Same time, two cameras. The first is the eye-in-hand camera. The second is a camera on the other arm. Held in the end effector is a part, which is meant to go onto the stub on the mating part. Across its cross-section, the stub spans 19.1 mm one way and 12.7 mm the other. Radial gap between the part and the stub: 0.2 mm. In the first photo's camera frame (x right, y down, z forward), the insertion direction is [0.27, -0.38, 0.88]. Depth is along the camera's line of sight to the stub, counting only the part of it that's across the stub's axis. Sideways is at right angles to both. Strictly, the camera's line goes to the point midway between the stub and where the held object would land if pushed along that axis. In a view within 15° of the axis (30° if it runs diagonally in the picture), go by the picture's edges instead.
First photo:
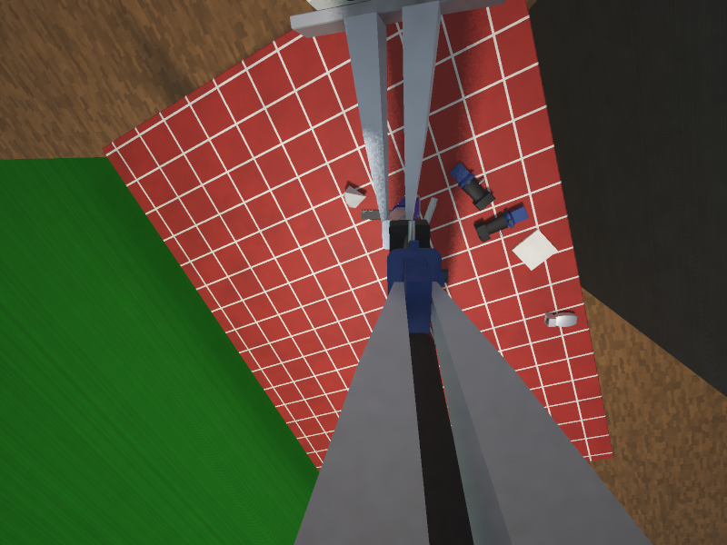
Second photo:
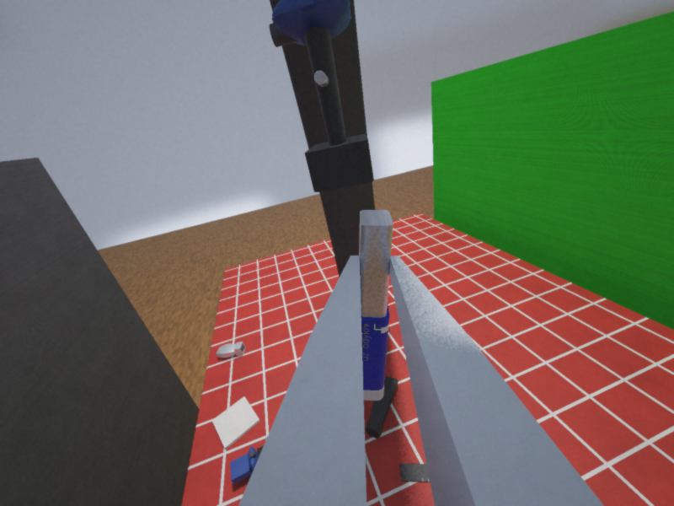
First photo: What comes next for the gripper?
Tilt the part's back end 9° to the left and 5° further from the camera, pivoting on its leading end. Move the part 10.9 mm to the left and 5.7 mm further from the camera. Then guide it straight on.

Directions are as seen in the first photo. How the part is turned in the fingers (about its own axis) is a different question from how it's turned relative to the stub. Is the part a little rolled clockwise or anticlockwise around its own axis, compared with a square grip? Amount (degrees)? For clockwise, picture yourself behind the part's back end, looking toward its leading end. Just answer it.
0°
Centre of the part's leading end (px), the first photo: [408, 243]
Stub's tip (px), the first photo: [392, 235]
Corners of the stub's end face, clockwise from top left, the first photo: [381, 220], [402, 220], [402, 249], [382, 249]
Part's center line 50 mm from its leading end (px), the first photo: [413, 278]
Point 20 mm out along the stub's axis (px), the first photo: [385, 244]
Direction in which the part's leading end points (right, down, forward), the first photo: [0.09, -0.38, 0.92]
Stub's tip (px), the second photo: [375, 217]
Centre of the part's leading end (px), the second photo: [344, 178]
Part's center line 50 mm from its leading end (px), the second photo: [313, 15]
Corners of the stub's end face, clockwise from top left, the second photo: [359, 209], [388, 209], [394, 225], [360, 225]
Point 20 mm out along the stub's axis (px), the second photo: [377, 166]
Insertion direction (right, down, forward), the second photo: [0.02, 0.89, 0.45]
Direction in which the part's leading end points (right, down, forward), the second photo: [0.20, 0.88, 0.44]
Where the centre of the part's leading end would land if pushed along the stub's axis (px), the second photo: [345, 217]
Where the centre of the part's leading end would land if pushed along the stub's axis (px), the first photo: [411, 236]
